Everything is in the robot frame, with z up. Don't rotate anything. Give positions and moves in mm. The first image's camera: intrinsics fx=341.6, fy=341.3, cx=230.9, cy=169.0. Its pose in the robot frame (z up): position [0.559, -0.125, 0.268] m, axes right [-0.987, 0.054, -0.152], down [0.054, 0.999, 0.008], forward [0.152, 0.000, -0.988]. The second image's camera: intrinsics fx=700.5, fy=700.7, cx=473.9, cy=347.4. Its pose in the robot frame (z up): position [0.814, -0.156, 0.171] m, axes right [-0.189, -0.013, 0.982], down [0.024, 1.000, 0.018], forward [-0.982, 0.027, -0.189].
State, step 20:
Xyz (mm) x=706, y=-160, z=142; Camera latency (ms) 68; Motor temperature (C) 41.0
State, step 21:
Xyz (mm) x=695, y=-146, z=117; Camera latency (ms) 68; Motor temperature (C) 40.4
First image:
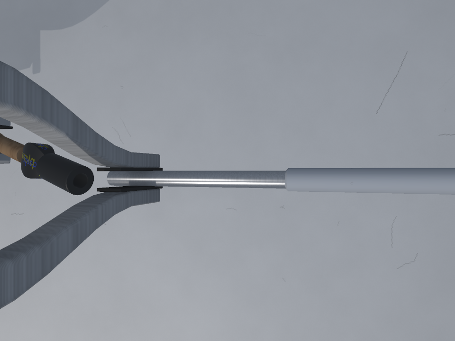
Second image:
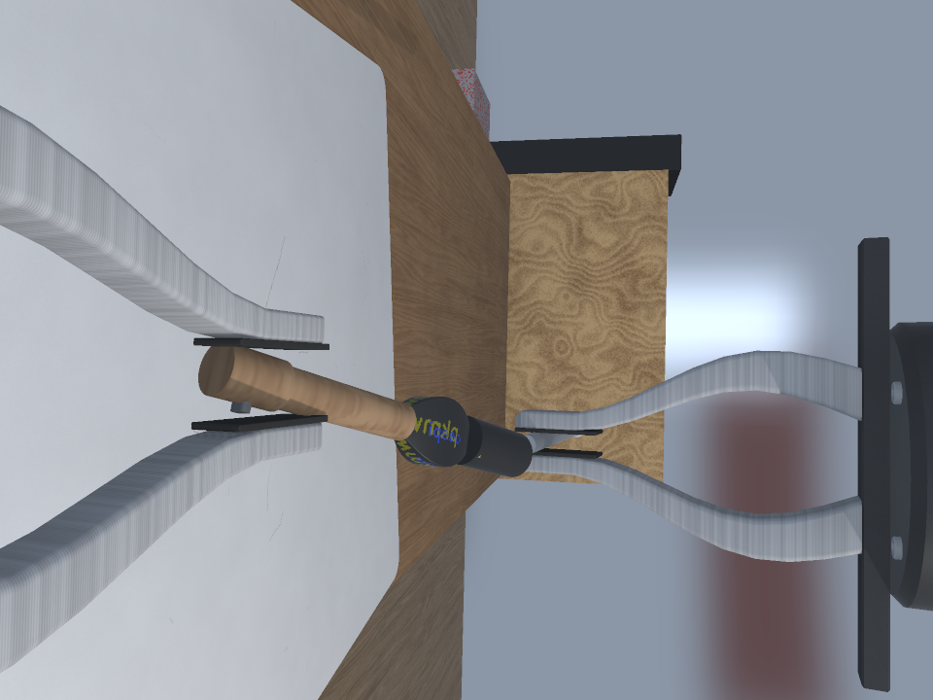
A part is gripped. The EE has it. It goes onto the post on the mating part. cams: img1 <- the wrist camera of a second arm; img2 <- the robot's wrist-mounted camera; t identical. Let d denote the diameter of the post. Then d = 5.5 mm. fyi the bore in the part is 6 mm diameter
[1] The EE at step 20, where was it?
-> x=706, y=-160, z=142
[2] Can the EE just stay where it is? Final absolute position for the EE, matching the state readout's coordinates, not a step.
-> x=695, y=-146, z=117
